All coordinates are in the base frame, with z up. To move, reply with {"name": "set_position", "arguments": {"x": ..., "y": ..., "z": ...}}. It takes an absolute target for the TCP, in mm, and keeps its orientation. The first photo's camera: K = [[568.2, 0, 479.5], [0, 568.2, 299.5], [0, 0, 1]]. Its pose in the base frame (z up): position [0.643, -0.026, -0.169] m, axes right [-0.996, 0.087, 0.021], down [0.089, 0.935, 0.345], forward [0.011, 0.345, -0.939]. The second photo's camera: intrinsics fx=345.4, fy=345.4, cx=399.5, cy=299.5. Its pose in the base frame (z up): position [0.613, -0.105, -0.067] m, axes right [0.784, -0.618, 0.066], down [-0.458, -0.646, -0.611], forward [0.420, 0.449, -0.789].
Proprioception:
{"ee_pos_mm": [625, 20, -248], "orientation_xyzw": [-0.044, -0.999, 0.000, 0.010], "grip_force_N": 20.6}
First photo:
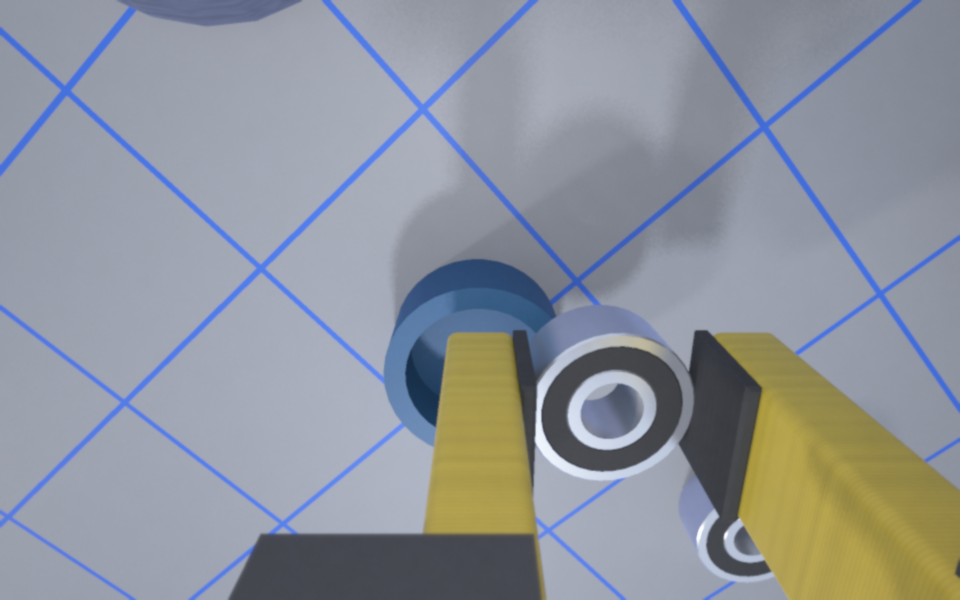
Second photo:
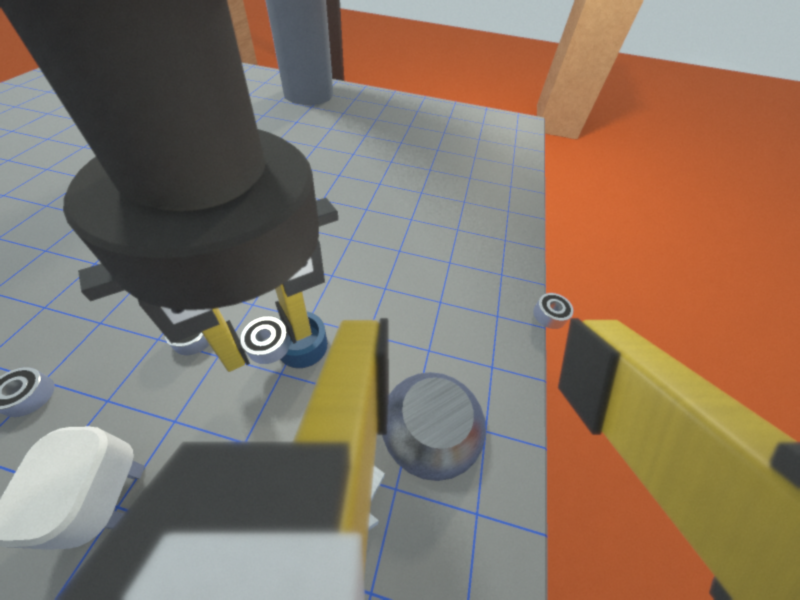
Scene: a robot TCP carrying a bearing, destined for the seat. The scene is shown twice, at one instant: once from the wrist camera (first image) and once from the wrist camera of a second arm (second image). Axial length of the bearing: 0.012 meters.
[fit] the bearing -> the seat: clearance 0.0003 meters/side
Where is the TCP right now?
[625, 20, -248]
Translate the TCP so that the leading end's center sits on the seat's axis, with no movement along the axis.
{"name": "set_position", "arguments": {"x": 644, "y": 21, "z": -248}}
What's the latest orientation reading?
[-0.044, -0.999, 0.000, 0.010]
